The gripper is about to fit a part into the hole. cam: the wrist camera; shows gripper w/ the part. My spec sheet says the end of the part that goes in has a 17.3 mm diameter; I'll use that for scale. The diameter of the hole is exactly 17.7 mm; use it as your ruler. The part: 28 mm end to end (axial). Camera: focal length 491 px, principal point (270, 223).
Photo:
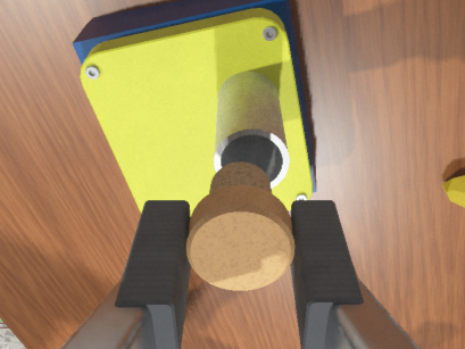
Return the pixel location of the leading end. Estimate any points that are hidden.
(240, 188)
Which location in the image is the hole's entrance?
(251, 162)
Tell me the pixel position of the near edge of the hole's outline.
(251, 134)
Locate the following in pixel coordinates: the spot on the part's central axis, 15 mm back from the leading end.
(240, 220)
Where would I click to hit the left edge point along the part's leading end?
(210, 189)
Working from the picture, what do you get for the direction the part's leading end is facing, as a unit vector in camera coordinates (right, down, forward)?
[-0.05, -0.58, 0.82]
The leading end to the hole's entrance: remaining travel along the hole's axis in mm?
10 mm
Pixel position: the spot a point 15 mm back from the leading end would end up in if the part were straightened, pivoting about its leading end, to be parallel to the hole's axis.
(241, 223)
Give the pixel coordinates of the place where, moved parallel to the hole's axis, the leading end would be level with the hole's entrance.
(240, 167)
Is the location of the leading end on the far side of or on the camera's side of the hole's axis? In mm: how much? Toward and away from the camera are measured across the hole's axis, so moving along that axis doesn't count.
2 mm to the far side
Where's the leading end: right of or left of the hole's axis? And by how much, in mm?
3 mm left
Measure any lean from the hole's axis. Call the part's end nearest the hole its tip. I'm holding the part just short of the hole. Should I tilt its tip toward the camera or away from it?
Toward the camera.
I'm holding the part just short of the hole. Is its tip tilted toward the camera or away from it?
Away from the camera.
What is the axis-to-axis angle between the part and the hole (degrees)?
4
